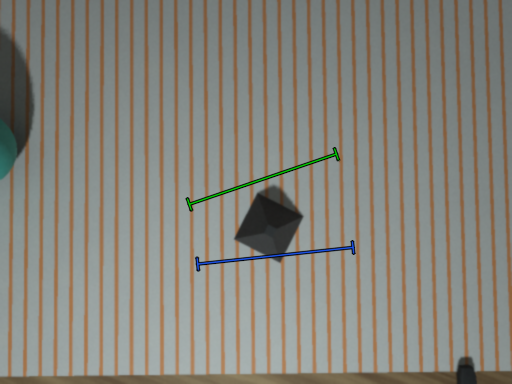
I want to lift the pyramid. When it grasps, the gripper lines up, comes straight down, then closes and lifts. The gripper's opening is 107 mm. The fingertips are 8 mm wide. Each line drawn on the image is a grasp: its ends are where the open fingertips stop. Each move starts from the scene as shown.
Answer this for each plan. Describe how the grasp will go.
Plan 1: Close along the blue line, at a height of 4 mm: It slips out of the fingers as they lift.
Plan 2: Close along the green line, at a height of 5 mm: The fingers miss it, and close on air.
